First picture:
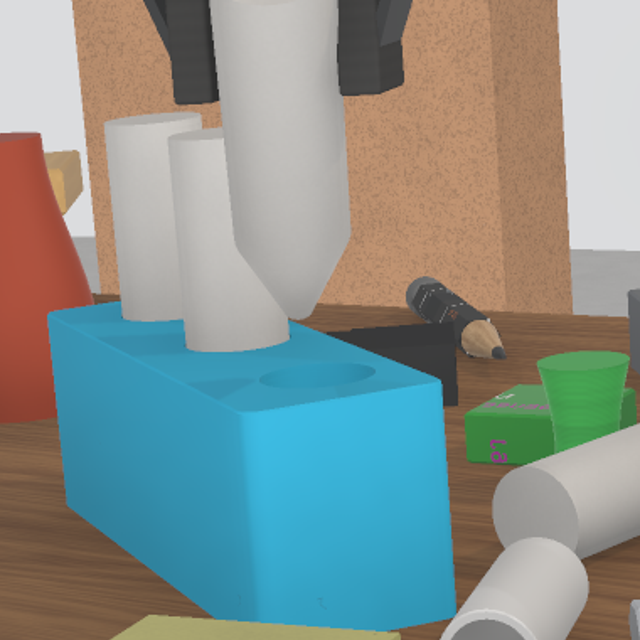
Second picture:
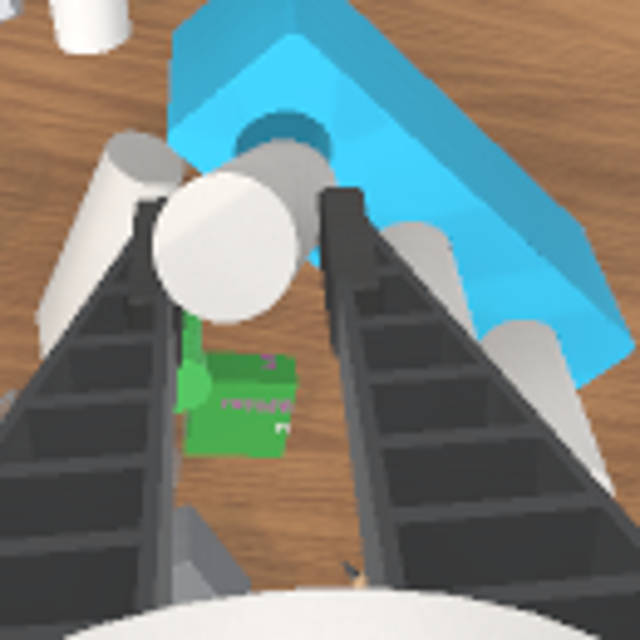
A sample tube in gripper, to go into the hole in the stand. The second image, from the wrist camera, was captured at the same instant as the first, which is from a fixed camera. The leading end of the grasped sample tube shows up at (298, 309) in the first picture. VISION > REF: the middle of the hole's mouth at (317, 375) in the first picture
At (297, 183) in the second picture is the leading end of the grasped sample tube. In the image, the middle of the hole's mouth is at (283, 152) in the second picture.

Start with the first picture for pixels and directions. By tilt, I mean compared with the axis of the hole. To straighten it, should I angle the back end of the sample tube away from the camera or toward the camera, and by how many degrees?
Away from the camera, 33 degrees
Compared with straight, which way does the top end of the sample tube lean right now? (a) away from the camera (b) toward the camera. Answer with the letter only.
b
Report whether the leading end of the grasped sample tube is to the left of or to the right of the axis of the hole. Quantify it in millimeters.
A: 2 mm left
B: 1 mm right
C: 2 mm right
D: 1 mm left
A
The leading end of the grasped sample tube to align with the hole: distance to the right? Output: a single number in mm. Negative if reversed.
2
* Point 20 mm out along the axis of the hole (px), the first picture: (308, 258)
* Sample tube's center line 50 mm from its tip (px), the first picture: (279, 72)
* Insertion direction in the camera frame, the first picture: [0.09, 0.97, 0.24]
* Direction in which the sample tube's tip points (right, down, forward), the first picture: [0.11, 0.68, 0.73]
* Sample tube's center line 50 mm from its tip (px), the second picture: (251, 223)
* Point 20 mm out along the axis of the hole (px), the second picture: (290, 216)
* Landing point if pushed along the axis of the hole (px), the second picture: (293, 147)
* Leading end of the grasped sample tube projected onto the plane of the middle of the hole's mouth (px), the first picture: (303, 376)
